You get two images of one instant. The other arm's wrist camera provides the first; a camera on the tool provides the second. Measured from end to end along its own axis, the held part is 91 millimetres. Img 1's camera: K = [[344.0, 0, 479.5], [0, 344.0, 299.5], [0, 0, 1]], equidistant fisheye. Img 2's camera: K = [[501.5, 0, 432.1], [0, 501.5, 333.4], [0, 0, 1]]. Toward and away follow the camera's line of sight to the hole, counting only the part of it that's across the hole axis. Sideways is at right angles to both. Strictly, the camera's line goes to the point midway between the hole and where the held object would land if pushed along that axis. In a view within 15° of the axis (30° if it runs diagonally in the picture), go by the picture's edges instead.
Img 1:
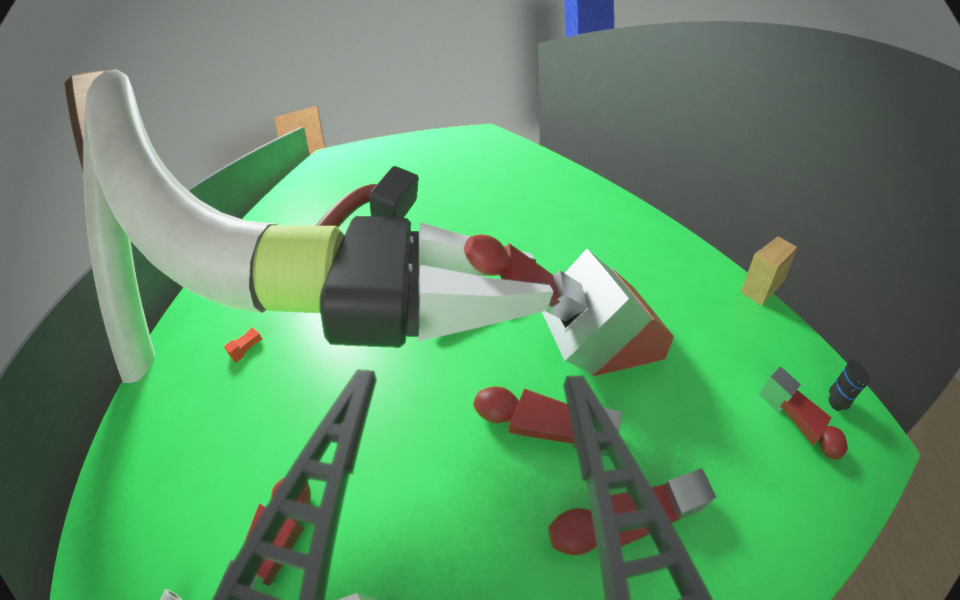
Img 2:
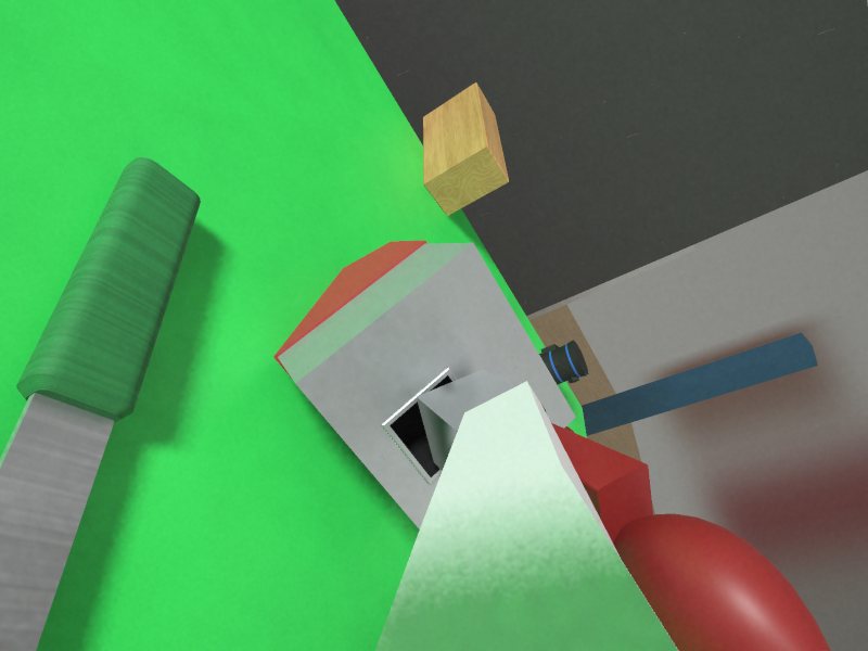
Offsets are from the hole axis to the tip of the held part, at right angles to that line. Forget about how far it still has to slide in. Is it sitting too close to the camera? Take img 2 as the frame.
No
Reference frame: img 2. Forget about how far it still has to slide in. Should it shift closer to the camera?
Yes
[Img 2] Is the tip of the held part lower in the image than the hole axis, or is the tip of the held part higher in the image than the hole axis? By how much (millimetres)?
5.6 mm higher
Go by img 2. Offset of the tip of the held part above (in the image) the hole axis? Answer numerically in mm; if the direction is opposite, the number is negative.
+5.6
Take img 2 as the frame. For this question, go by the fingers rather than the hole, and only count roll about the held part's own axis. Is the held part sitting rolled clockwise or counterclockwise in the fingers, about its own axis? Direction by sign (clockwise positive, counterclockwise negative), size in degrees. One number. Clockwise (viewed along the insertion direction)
+19
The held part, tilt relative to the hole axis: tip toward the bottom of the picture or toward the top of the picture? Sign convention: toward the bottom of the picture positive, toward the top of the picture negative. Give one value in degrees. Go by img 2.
-3
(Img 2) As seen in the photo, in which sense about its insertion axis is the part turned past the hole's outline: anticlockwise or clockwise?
clockwise
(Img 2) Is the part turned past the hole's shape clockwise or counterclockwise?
clockwise
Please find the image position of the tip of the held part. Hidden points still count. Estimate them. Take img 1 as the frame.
(574, 303)
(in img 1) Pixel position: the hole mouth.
(570, 309)
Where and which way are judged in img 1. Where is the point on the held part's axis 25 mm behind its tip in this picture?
(550, 289)
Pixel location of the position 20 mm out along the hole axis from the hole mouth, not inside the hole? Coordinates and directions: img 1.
(551, 297)
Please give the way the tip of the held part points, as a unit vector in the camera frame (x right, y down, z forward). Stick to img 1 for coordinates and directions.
[0.80, 0.37, 0.47]
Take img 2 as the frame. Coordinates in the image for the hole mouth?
(439, 427)
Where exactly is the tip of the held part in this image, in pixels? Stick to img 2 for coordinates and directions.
(456, 414)
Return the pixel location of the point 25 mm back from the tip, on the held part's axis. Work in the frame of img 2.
(504, 452)
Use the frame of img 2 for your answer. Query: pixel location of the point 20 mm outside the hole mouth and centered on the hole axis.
(474, 453)
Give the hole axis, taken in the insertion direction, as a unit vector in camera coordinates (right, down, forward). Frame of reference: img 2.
[-0.41, -0.15, 0.90]
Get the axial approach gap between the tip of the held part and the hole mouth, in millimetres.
1.2
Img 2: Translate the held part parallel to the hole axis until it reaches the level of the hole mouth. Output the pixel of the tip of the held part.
(454, 413)
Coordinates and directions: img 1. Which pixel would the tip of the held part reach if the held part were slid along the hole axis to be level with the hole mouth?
(575, 303)
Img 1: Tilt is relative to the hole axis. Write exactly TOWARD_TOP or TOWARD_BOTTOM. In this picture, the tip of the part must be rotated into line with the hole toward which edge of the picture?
TOWARD_BOTTOM
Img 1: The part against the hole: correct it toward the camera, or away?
away
